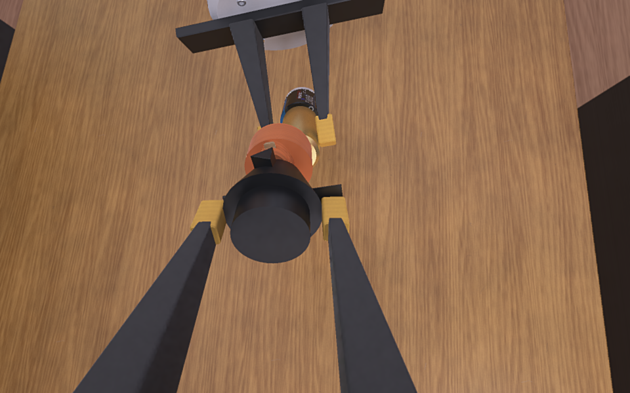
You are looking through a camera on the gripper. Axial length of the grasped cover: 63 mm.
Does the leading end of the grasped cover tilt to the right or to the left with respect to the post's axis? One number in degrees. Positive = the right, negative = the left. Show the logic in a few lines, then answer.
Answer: Leading end at x=280, y=152
50 mm back along its center line: x=273, y=213
If it were straight, that would be at x=269, y=209
The difference has a component of 4.8 px to the right
At about 2.55 px/mm, that's 4.8 / 2.55 = 1.9 mm
Its tail end leans asin(1.9 / 50) = 2° that way, so its leading end points to the left
Answer: -2

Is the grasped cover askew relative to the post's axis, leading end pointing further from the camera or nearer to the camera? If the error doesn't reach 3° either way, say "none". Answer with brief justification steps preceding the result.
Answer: If it were straight, the grasped cover would be seen about 27° from end-on
It's seen about 29° from end-on
Its tail end leans 29 - 27 = 2° further from the camera, so its leading end points nearer to the camera
Answer: none

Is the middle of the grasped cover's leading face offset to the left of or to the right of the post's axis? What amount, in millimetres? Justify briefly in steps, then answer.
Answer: Leading end at x=280, y=152, post at x=297, y=155
Gap along the axis ≈ 1.0 mm
Pushed straight on, it lands at x=281, y=151
Its miss has a component of 17.0 px to the left
Scale that way ≈ 1.88 px/mm
Offset = 17.0 / 1.88 = 9.0 mm
Answer: left, 9.0 mm

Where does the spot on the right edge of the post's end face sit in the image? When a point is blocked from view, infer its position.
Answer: x=315, y=158

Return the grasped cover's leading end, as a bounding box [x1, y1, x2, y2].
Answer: [249, 122, 311, 177]

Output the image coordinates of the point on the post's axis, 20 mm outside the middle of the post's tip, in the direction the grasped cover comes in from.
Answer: x=295, y=174

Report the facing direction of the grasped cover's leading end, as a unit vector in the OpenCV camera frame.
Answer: [-0.03, -0.61, 0.79]
